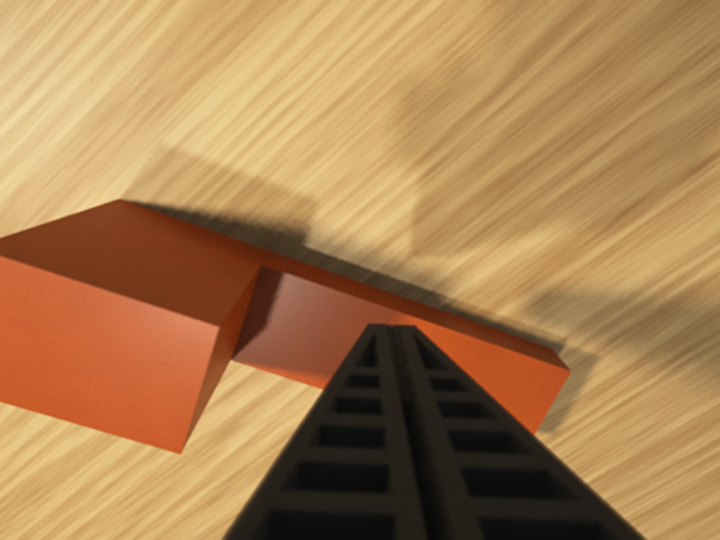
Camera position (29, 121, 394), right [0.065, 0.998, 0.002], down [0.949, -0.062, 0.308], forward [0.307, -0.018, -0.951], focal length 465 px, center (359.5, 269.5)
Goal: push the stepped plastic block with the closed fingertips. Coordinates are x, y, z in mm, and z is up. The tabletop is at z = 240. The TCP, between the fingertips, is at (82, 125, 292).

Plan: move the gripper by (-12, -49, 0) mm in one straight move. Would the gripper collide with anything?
Yes.

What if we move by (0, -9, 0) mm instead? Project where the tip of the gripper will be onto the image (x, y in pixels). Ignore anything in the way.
(351, 350)

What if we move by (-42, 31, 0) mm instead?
(526, 165)

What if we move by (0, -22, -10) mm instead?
(306, 334)

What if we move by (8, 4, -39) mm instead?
(395, 314)

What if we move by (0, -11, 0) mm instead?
(344, 351)

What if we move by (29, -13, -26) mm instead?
(348, 394)
